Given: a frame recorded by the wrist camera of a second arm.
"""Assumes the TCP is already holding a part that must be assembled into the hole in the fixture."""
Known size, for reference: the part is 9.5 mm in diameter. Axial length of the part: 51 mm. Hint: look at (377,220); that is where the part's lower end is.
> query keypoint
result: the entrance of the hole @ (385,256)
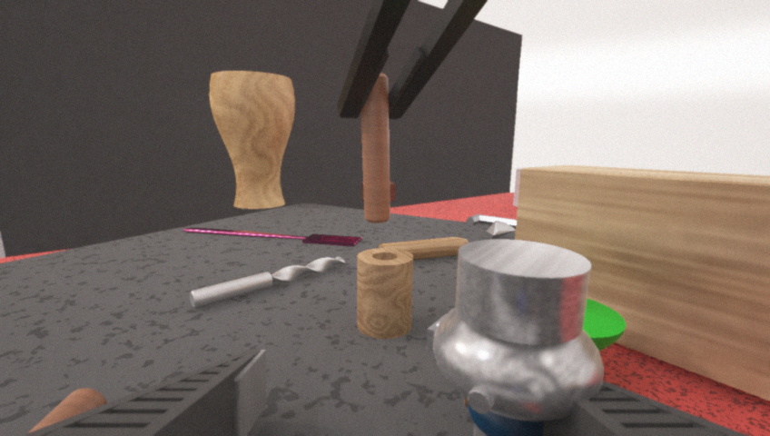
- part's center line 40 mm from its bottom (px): (374,107)
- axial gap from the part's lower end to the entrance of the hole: 13.4 mm
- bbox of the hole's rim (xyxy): [372, 252, 398, 260]

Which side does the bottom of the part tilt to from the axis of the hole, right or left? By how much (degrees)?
right, 1.8°
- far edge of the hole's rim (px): (385,252)
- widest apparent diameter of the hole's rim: 26 px
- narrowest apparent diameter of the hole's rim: 8 px
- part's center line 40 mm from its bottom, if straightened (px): (378,107)
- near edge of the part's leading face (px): (377,223)
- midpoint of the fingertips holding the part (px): (368,114)
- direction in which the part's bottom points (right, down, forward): [0.02, 0.98, 0.21]
